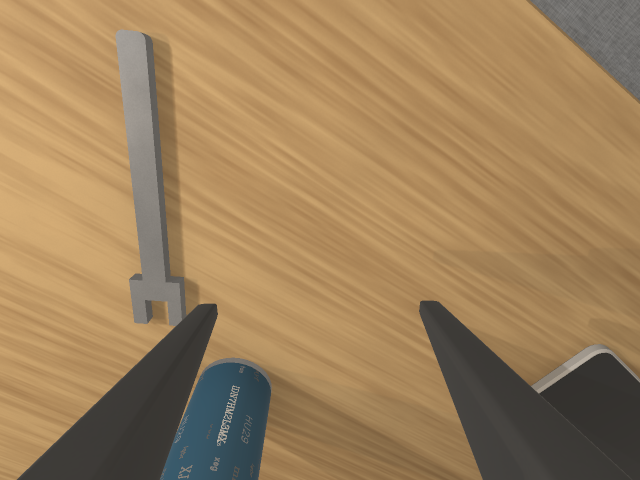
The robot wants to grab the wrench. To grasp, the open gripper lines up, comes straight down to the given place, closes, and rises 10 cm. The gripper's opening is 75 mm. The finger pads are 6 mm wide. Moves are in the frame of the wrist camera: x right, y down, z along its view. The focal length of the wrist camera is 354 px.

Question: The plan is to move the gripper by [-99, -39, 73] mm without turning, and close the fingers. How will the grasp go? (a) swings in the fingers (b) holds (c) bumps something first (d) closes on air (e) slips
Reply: b

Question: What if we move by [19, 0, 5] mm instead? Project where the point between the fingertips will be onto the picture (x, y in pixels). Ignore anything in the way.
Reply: [367, 306]

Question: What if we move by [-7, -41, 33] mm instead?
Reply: [304, 205]

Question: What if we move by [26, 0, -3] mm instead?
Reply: [389, 309]

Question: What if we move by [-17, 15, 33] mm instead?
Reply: [281, 326]
